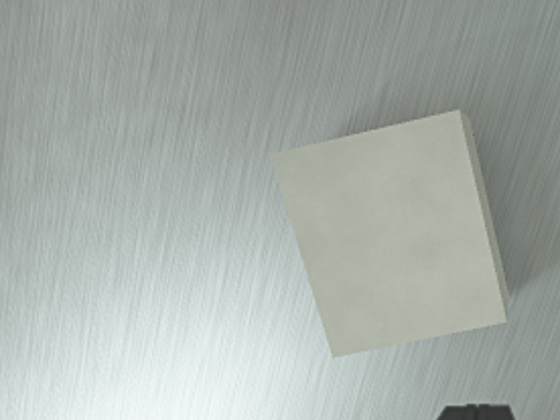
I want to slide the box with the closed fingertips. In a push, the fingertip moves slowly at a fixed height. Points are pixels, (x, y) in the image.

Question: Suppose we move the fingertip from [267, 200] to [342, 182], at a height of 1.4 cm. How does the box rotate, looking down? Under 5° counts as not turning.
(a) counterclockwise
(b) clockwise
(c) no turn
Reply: b
